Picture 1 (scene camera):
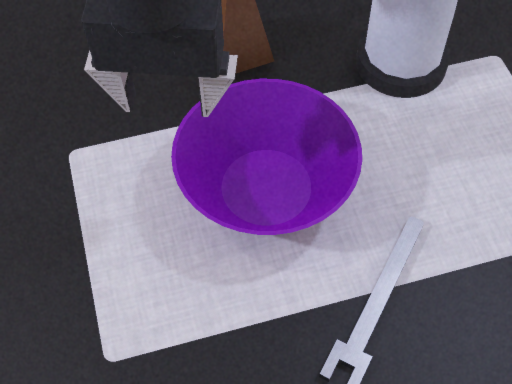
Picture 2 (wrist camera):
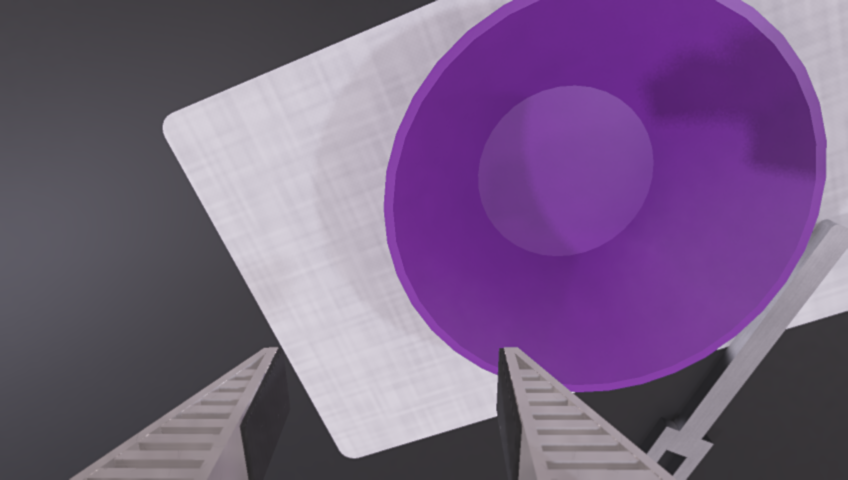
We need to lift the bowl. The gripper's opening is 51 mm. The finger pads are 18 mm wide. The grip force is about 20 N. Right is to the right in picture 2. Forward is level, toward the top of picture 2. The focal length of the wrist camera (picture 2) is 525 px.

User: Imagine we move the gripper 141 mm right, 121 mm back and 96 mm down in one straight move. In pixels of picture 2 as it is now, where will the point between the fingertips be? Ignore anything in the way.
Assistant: (697, 470)

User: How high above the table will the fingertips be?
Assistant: 37 mm

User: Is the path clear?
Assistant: Yes
